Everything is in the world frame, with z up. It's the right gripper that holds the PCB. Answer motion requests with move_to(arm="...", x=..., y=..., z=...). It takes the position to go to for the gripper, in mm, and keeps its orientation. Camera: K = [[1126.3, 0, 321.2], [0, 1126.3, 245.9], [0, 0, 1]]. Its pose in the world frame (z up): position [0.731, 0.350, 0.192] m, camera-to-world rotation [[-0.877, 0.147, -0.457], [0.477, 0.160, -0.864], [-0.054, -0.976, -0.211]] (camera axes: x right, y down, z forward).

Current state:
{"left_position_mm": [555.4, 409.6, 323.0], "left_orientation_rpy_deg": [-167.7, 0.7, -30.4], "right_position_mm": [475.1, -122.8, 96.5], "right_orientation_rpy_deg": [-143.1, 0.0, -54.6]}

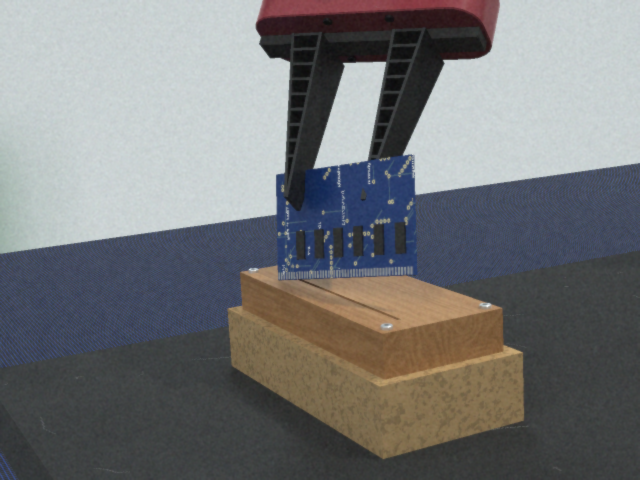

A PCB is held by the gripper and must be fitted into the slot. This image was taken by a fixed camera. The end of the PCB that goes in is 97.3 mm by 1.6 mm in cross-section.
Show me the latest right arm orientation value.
[-143.1, 0.0, -54.6]

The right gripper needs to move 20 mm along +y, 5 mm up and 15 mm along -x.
move_to(arm="right", x=460.1, y=-102.8, z=101.5)
